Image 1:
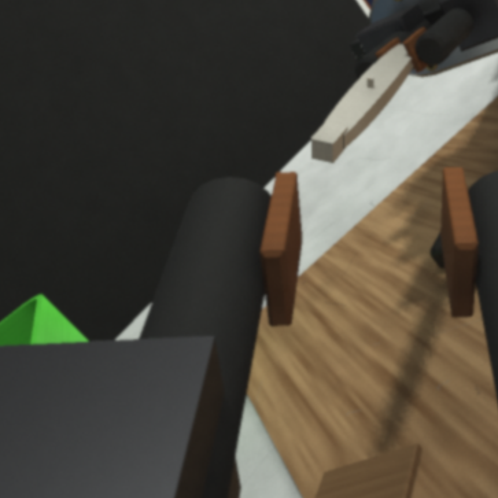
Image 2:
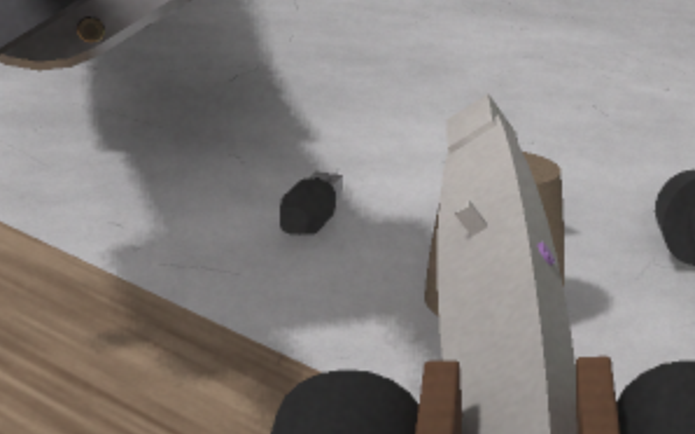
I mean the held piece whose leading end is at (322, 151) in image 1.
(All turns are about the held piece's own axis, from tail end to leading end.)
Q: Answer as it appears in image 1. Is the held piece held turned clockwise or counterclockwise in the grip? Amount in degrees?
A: clockwise, 32°
